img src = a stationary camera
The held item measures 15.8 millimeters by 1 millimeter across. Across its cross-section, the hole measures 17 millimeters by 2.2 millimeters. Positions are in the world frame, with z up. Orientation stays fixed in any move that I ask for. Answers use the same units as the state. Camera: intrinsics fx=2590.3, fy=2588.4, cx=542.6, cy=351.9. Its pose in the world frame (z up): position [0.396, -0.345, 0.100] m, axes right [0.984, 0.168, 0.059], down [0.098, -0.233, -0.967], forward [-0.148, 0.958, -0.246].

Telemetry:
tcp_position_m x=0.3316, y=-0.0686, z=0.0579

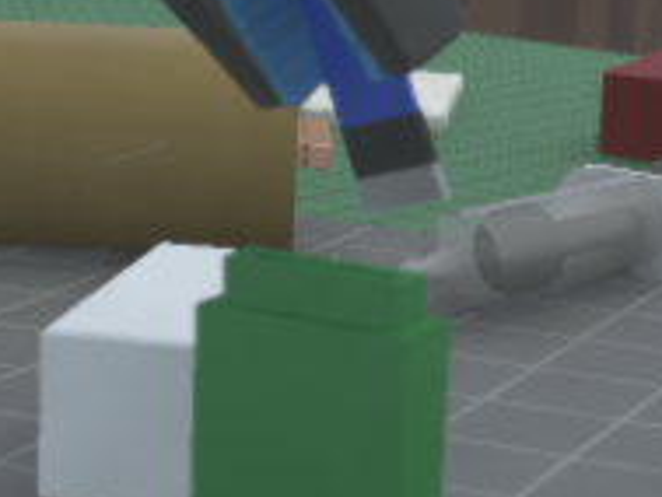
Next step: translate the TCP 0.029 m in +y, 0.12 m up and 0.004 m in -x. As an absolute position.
x=0.3276, y=-0.0396, z=0.1779
